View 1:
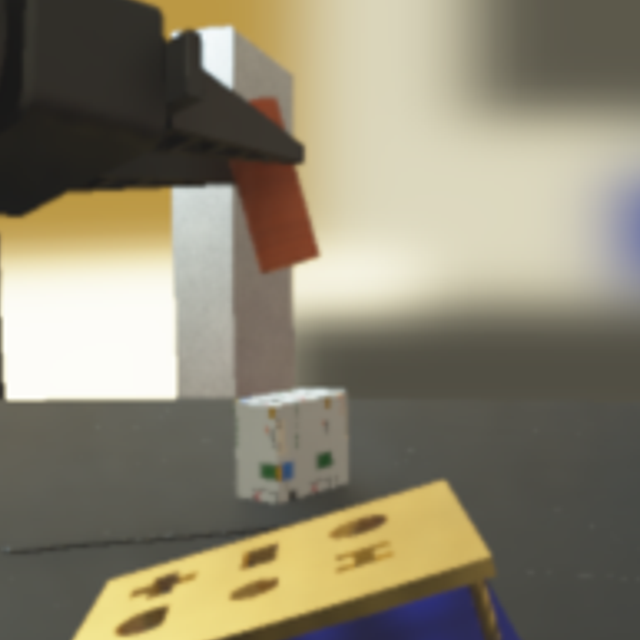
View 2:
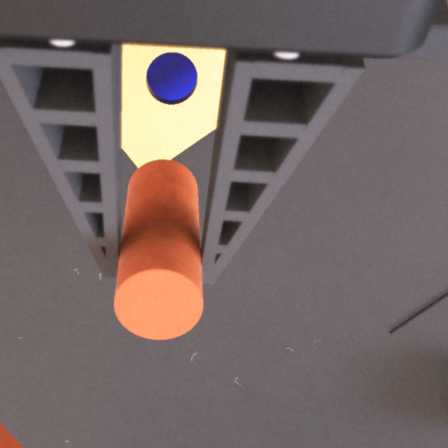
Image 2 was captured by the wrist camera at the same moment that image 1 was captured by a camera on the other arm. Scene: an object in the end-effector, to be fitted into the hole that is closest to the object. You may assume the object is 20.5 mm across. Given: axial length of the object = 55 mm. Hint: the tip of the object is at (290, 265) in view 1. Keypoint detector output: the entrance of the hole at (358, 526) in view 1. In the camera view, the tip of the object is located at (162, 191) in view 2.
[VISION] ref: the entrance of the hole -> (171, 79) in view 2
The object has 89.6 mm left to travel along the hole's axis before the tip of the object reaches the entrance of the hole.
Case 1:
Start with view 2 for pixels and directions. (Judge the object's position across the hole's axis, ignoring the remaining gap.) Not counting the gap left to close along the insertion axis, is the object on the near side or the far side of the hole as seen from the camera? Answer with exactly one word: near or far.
far
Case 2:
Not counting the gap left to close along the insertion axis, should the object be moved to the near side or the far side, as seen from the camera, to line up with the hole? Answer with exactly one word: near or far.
near
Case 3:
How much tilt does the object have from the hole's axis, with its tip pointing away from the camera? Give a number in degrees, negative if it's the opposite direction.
-2
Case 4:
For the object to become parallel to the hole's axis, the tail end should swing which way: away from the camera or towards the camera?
towards
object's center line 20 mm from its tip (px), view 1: (274, 207)
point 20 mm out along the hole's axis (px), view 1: (340, 471)
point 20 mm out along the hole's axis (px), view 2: (170, 95)
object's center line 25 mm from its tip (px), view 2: (161, 236)
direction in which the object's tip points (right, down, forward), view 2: [0.05, -0.63, 0.78]
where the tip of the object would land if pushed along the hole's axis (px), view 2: (169, 92)
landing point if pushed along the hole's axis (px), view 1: (368, 520)
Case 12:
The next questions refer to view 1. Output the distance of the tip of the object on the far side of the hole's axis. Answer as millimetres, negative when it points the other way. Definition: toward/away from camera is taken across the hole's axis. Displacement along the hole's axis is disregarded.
4
